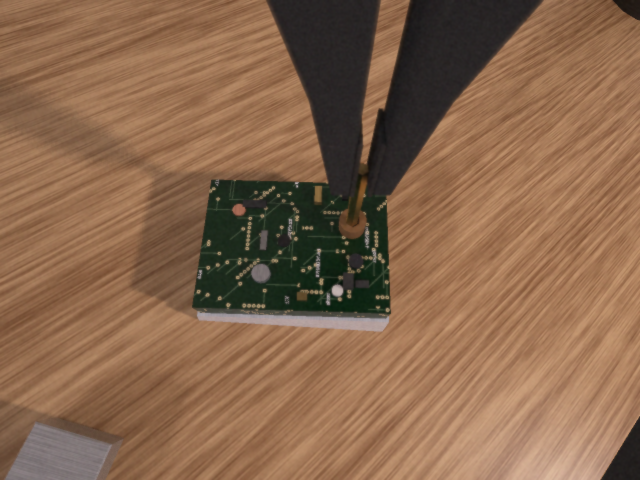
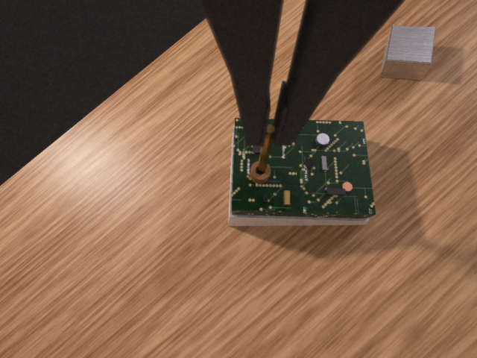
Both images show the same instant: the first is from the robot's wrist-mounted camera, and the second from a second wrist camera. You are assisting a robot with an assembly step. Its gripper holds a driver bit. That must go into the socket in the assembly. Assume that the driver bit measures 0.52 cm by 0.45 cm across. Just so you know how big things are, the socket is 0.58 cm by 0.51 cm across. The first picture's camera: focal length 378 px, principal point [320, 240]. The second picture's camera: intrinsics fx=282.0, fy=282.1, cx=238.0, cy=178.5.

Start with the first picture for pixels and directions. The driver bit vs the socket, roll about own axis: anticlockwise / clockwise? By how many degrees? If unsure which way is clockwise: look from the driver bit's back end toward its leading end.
2 degrees anticlockwise

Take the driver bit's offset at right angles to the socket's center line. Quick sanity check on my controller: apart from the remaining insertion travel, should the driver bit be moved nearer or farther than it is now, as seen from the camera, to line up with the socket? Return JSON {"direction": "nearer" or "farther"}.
{"direction": "farther"}

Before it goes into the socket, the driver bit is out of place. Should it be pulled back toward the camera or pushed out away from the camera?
Pushed out

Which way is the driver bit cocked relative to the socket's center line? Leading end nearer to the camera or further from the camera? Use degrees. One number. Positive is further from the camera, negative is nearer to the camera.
1
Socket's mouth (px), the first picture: [353, 220]
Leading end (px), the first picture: [351, 221]
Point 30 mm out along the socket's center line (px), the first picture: [360, 185]
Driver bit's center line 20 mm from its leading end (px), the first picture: [355, 200]
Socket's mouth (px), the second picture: [260, 170]
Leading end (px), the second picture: [262, 167]
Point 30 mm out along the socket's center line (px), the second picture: [265, 146]
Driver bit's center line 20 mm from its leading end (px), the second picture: [265, 152]
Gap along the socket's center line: 1 mm
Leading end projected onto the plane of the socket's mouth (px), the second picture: [261, 168]
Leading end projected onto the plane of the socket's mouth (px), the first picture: [351, 222]
